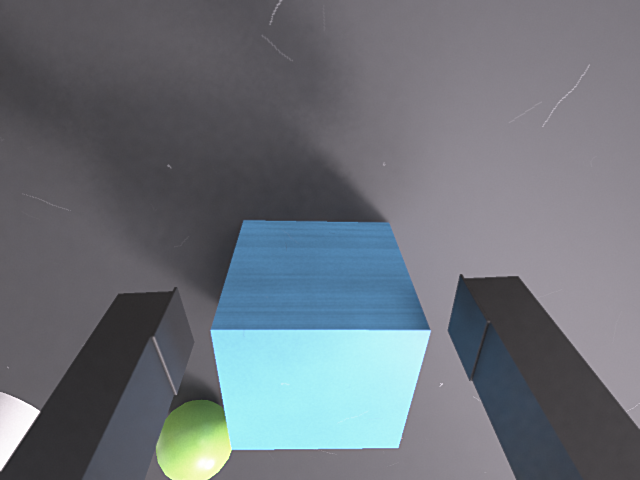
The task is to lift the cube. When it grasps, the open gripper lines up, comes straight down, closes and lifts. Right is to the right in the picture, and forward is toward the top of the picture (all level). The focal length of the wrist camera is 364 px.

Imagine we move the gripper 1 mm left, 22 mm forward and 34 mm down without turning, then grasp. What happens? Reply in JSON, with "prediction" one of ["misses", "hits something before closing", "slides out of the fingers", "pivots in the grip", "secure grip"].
{"prediction": "misses"}

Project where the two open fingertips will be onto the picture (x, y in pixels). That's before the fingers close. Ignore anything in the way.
[201, 183] and [427, 173]
